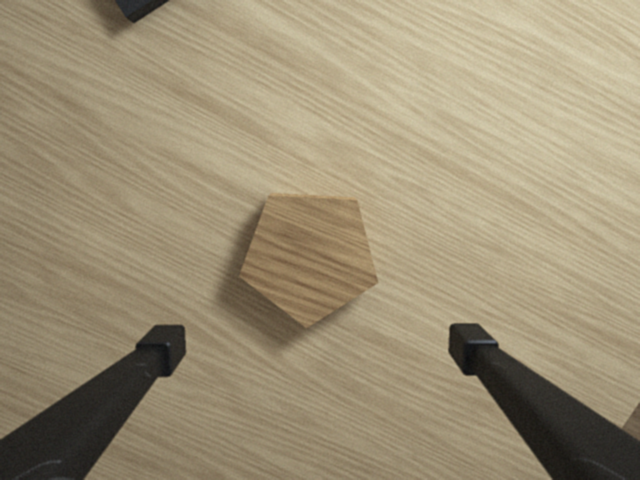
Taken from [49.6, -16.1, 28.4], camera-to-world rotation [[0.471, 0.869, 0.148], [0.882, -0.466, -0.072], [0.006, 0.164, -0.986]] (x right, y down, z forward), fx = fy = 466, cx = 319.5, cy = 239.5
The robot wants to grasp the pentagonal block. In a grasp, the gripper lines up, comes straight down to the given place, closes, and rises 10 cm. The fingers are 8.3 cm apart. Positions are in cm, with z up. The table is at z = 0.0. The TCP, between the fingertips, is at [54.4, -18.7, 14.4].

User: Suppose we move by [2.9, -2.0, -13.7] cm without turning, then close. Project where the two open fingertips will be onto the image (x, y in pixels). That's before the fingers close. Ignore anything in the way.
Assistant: [243, 310] and [377, 309]

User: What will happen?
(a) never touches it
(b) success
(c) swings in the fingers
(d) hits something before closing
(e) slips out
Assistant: e

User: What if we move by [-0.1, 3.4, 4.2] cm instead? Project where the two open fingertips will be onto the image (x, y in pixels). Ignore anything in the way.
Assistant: [265, 338] and [637, 336]

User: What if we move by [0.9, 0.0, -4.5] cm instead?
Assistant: [227, 318] and [428, 317]

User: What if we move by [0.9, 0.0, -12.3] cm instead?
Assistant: [252, 272] and [395, 272]
